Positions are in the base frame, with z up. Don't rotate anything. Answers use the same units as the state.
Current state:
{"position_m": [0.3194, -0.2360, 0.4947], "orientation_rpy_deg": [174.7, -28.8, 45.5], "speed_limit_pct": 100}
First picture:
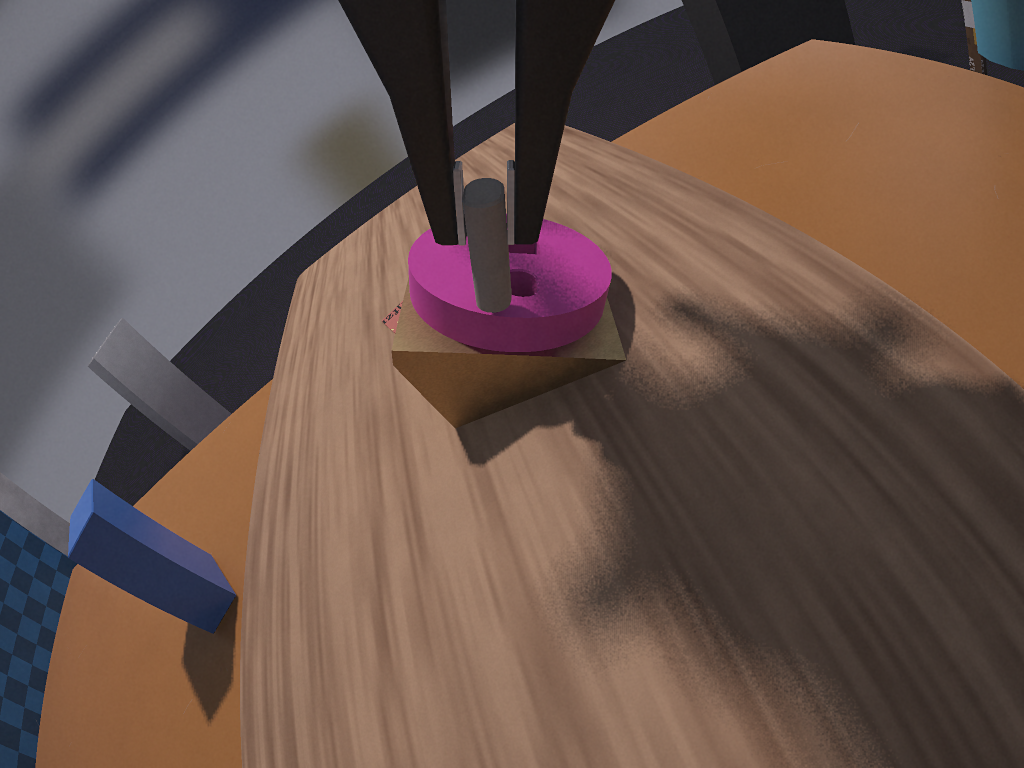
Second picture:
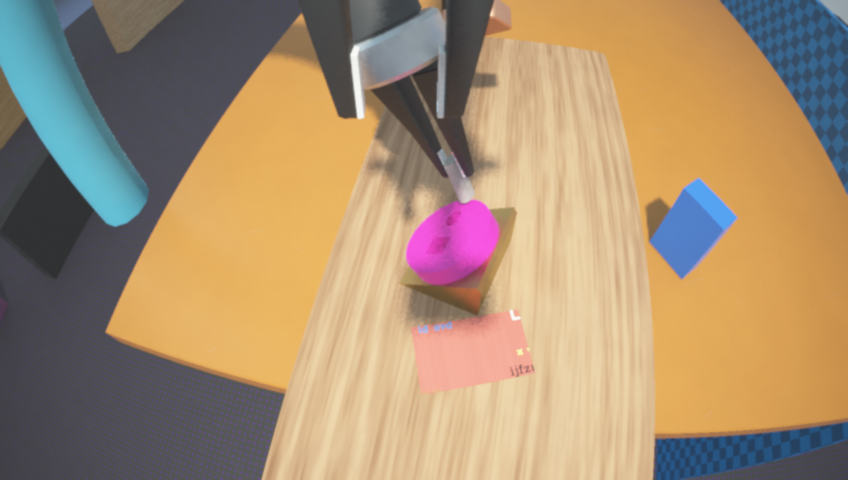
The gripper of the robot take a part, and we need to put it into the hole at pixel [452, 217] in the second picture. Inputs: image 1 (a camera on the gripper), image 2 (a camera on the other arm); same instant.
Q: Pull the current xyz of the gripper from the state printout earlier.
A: [0.3194, -0.2360, 0.4947]
